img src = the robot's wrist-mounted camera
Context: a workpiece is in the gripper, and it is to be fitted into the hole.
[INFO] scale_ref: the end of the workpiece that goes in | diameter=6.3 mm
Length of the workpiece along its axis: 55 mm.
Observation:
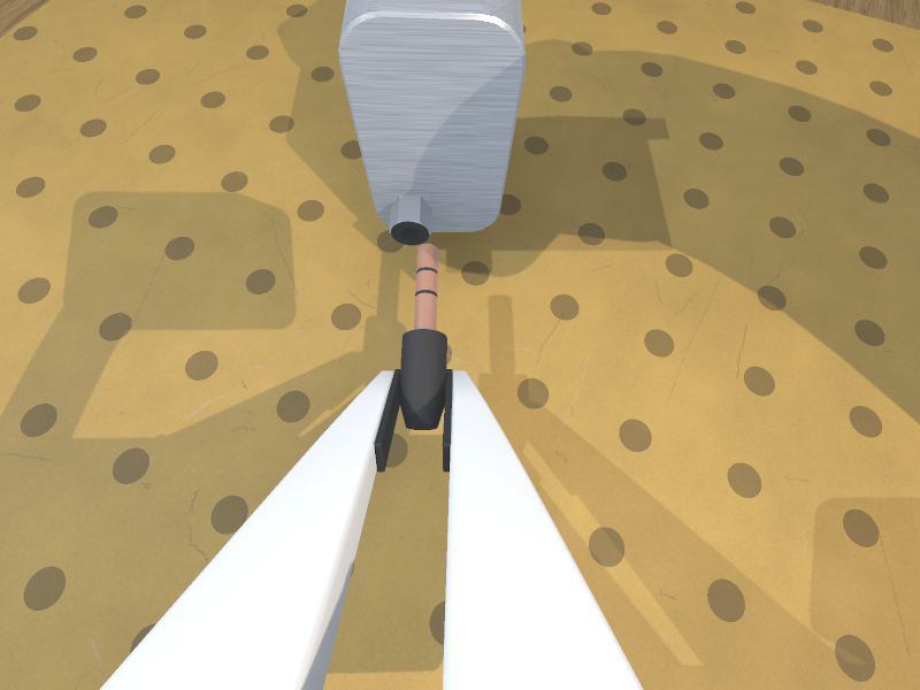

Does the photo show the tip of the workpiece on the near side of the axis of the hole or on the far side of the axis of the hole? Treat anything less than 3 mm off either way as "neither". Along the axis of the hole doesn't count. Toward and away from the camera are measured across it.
Near side
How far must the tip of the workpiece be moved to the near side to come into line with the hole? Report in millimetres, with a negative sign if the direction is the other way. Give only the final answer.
-6
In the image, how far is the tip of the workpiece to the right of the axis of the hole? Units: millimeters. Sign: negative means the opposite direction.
6
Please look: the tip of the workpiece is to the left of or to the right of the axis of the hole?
Right
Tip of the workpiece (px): (427, 247)
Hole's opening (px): (410, 233)
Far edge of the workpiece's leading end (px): (427, 251)
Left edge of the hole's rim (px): (400, 233)
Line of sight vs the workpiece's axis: 55°
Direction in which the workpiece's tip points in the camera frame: [0.00, -0.93, 0.37]
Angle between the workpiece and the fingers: 42°
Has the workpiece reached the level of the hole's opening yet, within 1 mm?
No
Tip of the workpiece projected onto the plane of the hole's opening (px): (428, 223)
